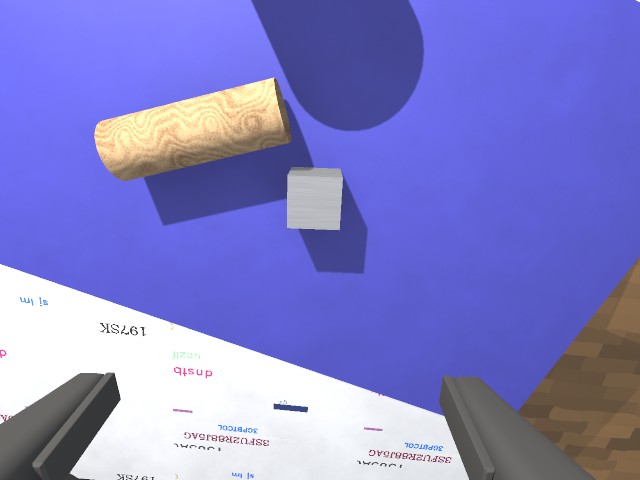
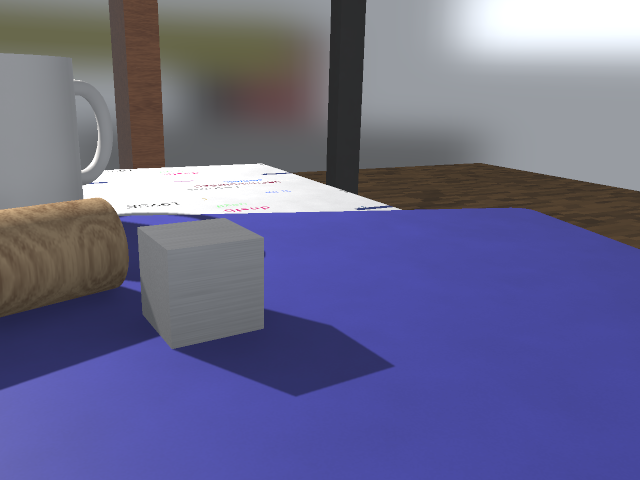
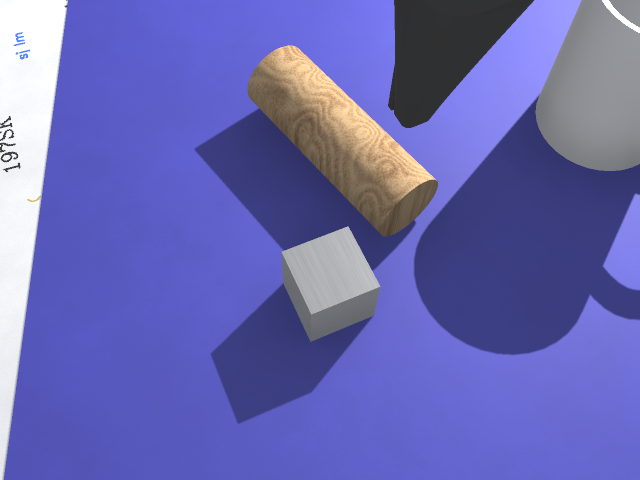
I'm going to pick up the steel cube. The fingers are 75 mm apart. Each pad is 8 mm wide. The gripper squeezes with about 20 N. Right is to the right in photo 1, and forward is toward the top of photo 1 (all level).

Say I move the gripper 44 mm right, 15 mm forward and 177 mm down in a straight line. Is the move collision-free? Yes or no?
No
